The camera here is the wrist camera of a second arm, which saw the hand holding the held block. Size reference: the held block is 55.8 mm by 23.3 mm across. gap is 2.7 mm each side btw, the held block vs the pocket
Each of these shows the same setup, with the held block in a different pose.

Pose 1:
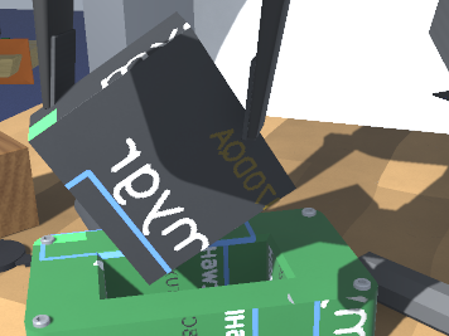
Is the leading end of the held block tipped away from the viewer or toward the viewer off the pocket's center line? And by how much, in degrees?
away, 7.6°
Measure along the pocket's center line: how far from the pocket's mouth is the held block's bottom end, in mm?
19 mm

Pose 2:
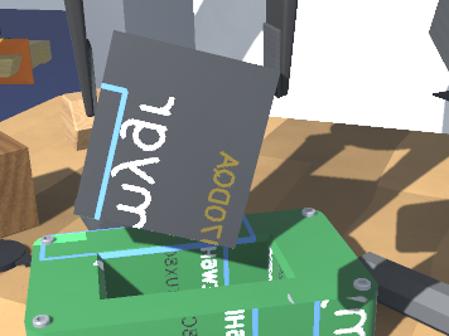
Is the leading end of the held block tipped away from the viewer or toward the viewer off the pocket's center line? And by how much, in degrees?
toward, 14.2°
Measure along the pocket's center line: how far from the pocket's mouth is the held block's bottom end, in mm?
13 mm

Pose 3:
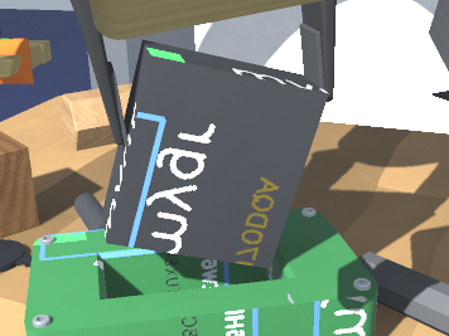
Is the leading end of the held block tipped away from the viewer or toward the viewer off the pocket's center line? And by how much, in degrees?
toward, 2.2°
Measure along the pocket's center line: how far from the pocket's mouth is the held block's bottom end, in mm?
11 mm

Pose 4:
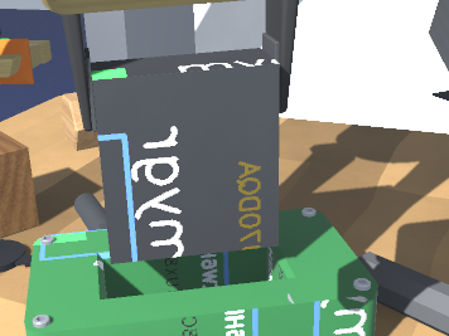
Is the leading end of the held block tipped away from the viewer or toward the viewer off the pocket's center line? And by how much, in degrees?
0.0°
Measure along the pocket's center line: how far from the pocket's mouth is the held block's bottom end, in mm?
10 mm

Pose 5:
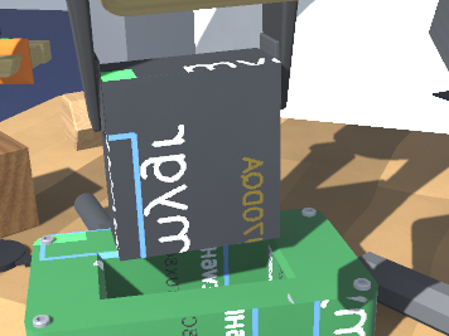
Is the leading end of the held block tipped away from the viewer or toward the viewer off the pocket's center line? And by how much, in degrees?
0.0°
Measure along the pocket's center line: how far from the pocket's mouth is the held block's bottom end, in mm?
8 mm

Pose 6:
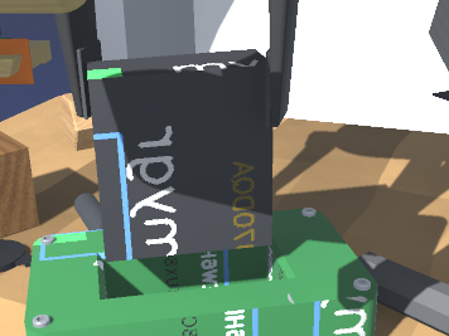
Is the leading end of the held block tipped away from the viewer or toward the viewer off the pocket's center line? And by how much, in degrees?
toward, 0.1°
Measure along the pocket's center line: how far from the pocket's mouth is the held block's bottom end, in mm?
9 mm

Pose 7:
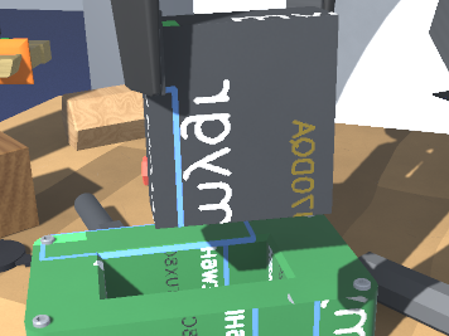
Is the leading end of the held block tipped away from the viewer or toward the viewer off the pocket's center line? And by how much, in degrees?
toward, 2.5°
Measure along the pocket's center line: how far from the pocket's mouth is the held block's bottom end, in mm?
24 mm

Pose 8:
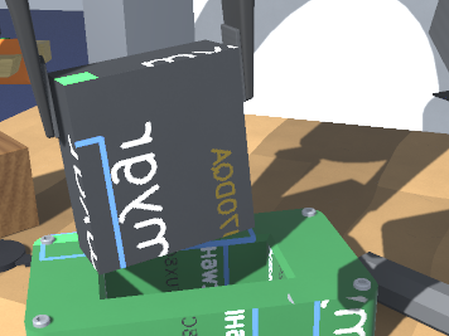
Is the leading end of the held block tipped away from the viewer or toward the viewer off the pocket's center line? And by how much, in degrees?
toward, 1.9°
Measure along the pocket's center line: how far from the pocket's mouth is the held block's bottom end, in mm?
12 mm
